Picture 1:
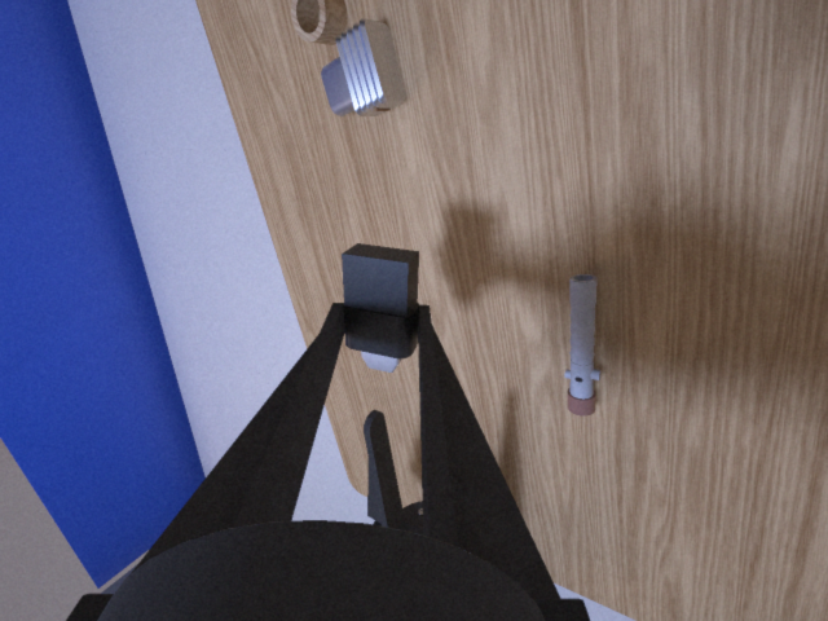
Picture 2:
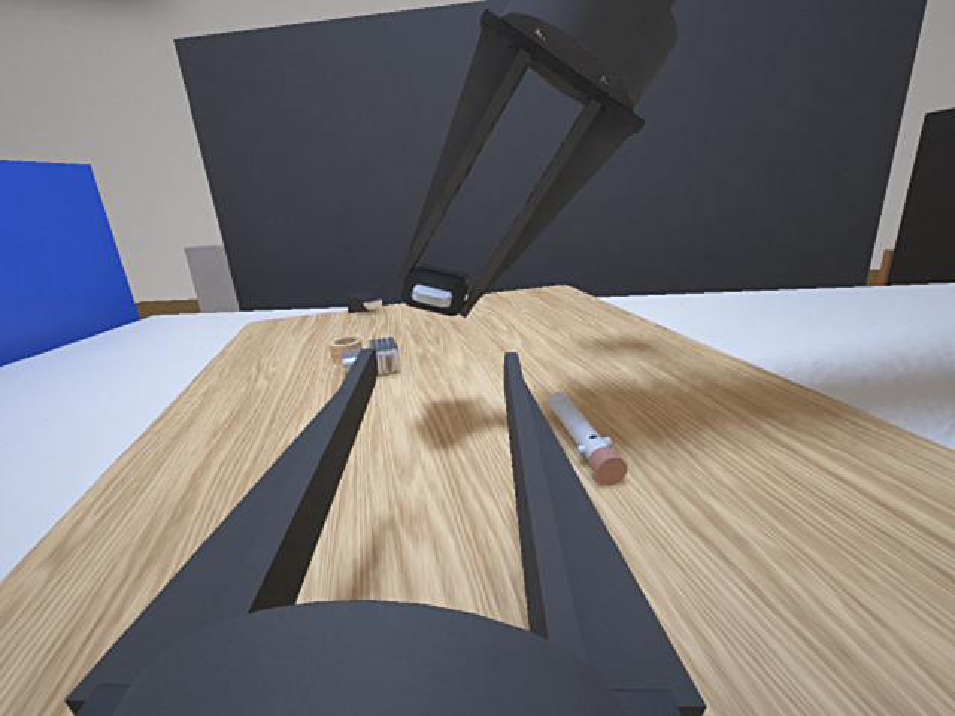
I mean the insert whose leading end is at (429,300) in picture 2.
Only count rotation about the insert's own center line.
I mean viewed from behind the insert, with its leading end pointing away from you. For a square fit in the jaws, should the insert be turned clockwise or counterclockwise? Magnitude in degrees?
Counterclockwise, 18°

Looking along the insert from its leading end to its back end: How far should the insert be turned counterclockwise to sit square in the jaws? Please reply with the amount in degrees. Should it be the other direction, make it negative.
-18

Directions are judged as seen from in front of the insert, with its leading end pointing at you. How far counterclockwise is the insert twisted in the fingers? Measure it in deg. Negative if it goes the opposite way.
18

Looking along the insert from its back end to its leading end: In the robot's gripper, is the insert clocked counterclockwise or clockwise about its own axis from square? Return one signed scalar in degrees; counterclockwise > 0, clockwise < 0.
-18

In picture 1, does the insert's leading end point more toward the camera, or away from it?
Away
